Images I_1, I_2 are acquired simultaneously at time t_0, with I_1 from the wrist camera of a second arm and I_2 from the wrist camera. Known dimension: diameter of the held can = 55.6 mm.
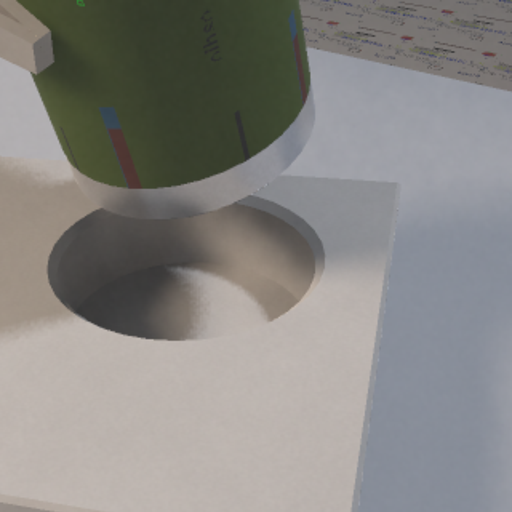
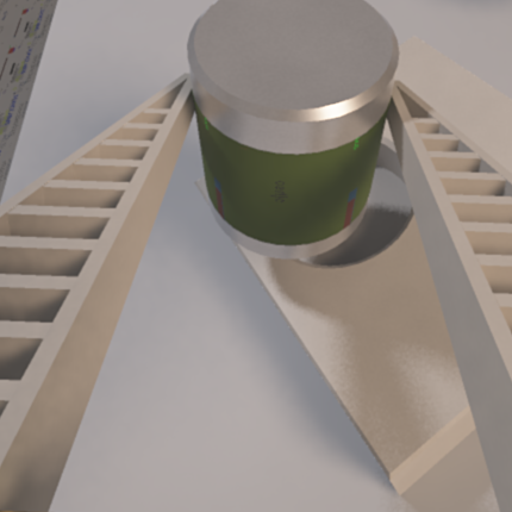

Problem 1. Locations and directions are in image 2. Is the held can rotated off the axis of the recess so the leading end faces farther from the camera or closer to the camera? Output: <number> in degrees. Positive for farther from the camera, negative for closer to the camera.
5

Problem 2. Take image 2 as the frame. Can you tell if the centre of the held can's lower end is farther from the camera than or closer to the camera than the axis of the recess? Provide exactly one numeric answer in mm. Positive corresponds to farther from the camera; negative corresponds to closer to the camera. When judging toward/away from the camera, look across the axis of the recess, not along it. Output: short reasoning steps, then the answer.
Image 2: leading end at (288, 188), recess at (334, 191)
Image 1: leading end at (192, 140), recess at (184, 256)
Let g be the gap along the axis, d the offset away from image 2's camera, and s the offset to the right in image 2
s ≈ -15.3 mm
In image 2 it looks 6.3 mm out along the axis: 0.58 g + 0.82 d + 0.05 s = 6.3
In image 1 it looks 25.9 mm out along the axis: 0.84 g - 0.27 d - 0.46 s = 25.9
Solving: g = 20.6 mm, d = -5.9 mm
Answer: -5.9

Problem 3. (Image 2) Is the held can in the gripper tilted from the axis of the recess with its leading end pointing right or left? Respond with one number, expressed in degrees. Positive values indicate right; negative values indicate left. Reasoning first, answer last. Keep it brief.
Leading end at (288, 188)
50 mm back along its center line: (291, 88)
If it were straight, that would be at (243, 92)
The difference has a component of 45.6 px right
At about 3.49 px/mm, that's 45.6 / 3.49 = 13.1 mm
Its rear end leans asin(13.1 / 50) = 15° that way, so its leading end points left
Answer: -15
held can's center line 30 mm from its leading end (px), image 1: (158, 21)
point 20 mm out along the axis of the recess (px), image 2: (323, 160)
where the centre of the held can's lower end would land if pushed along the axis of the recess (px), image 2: (301, 218)
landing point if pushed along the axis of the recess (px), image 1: (194, 218)

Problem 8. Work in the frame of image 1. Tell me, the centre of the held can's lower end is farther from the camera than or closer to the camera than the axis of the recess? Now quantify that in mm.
farther, 16.2 mm

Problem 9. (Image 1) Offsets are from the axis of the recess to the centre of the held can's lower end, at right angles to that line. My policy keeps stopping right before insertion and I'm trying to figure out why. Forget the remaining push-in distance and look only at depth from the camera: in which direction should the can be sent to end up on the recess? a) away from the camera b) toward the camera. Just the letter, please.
b
